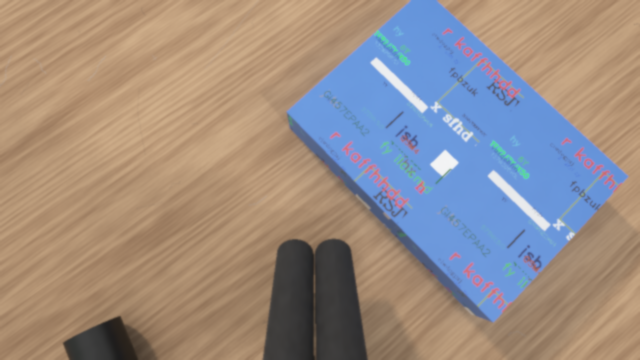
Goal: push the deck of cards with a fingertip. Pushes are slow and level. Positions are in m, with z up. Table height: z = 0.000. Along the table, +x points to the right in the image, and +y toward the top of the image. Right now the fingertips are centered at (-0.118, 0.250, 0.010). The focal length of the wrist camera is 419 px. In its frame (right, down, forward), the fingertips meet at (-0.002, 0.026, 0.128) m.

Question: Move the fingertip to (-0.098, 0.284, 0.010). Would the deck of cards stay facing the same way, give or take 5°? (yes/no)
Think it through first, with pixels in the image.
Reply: The push goes from (314, 266) to (377, 158).
In the image, it goes mostly up.
The center of mass is at (447, 150).
The push's line passes left of the center of mass.
Pushing up, left of the center of mass, turns it clockwise.
Answer: no
